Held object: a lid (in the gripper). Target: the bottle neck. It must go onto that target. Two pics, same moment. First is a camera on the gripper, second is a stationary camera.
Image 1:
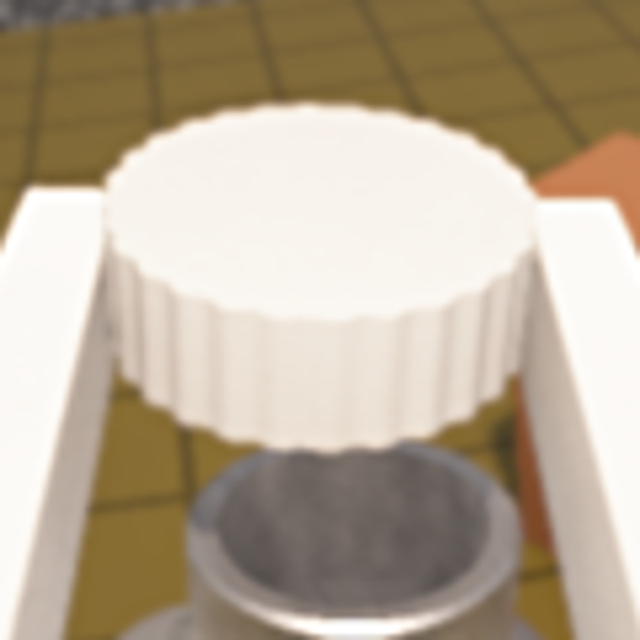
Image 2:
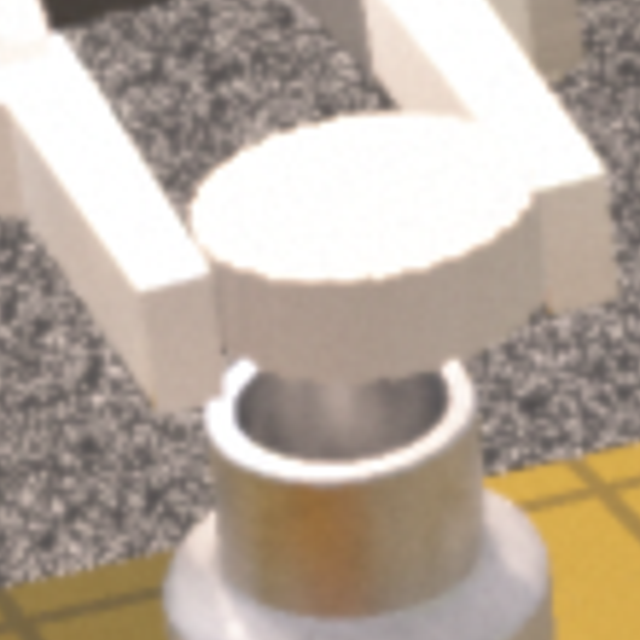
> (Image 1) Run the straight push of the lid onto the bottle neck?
Not yet. Tilt the lid's back end 4° to the far side, pivoting on its leading end. Move the lid 3 mm right and 7 mm to the near side. Then slide it straight on.
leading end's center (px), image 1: (316, 321)
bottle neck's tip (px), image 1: (353, 521)
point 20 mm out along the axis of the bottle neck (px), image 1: (355, 329)
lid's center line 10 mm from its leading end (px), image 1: (319, 223)
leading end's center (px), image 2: (377, 297)
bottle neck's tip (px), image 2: (340, 402)
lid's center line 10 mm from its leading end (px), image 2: (365, 214)
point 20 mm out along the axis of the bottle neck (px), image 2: (326, 245)
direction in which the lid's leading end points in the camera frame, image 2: [0.13, 0.92, 0.38]
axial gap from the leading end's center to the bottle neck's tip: 17 mm
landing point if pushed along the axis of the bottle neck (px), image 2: (388, 429)
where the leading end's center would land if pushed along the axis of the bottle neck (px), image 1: (317, 475)
